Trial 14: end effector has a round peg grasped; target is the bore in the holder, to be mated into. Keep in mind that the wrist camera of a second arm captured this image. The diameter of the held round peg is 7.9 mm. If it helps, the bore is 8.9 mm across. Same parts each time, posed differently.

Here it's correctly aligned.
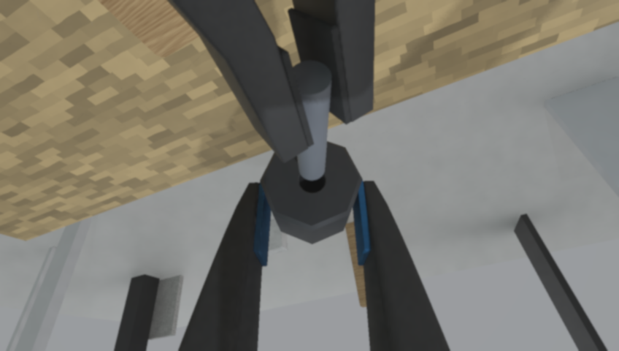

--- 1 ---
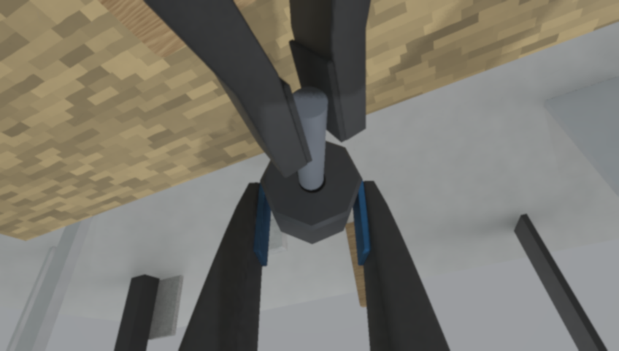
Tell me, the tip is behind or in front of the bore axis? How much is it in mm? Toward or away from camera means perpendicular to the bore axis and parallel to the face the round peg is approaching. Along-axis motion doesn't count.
0 mm
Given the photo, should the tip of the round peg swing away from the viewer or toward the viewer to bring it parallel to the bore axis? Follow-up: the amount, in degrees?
0 deg
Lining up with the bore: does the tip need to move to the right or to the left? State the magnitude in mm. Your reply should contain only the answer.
0 mm

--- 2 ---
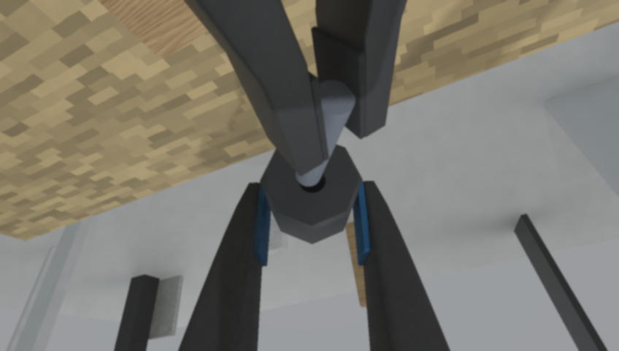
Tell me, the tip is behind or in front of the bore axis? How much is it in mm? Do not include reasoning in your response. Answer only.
In front, 1 mm
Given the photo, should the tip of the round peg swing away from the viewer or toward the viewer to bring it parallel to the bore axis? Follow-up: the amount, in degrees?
Toward, 2 deg
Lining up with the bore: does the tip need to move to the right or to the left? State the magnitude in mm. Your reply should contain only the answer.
Right, 1 mm

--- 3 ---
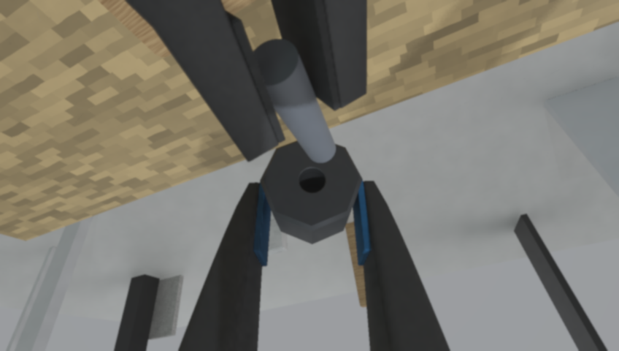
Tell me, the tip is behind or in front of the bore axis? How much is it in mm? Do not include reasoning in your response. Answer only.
Behind, 1 mm
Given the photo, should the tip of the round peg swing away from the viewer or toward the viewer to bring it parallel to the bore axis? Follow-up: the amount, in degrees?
Toward, 9 deg
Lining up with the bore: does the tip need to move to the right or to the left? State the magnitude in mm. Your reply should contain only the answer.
Left, 3 mm

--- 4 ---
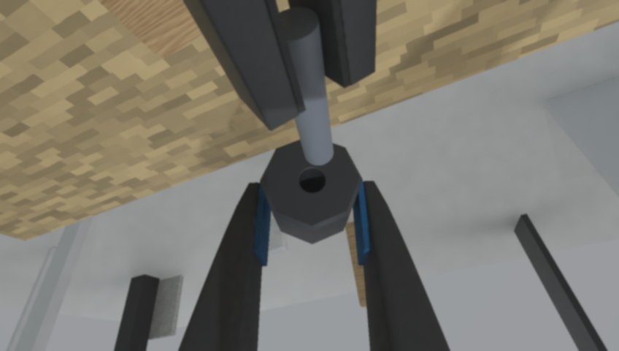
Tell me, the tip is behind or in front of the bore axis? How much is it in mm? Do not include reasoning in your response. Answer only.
0 mm
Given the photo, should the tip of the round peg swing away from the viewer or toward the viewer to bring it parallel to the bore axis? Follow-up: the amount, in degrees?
Away, 3 deg
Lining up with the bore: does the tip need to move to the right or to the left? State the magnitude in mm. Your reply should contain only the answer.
Left, 2 mm

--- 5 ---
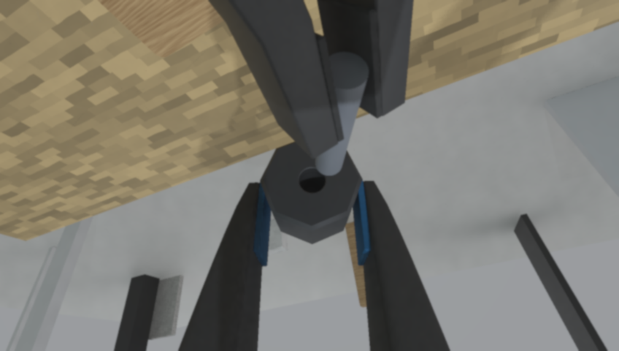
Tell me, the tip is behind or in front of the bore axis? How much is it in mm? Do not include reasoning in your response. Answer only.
0 mm
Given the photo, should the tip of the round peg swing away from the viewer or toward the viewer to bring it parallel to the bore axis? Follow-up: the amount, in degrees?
Toward, 2 deg
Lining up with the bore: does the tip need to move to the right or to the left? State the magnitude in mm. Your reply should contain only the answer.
Left, 5 mm

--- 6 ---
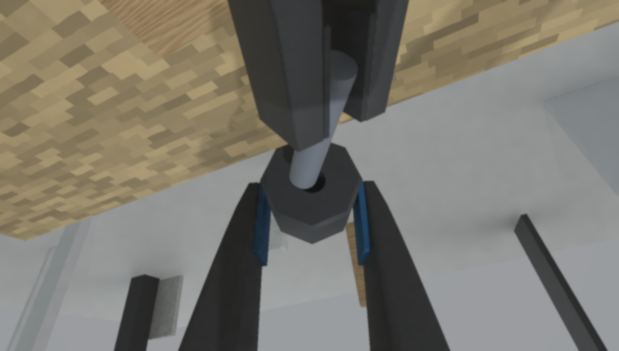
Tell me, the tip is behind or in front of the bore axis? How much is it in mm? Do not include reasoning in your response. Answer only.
In front, 4 mm
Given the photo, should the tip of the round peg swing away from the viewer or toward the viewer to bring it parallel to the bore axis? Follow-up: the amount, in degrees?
Away, 7 deg
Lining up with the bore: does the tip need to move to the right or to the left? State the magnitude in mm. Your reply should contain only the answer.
Right, 3 mm

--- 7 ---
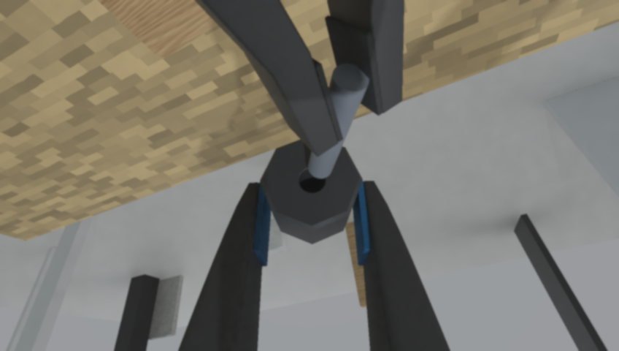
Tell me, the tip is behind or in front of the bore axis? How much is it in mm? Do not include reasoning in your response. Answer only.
Behind, 3 mm
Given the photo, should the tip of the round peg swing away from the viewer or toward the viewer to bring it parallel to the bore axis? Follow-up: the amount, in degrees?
Away, 4 deg
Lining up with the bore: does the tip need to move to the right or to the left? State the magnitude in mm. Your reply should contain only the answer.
Left, 3 mm
